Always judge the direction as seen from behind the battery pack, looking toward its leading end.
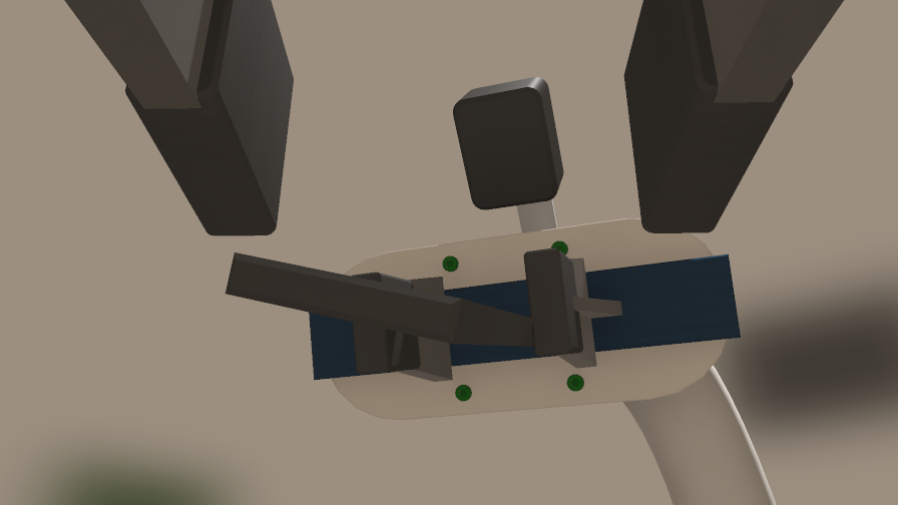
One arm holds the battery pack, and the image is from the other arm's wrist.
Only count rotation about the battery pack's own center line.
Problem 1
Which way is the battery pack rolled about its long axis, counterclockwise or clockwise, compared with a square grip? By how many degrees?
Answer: 18° counterclockwise
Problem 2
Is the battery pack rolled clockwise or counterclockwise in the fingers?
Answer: counterclockwise
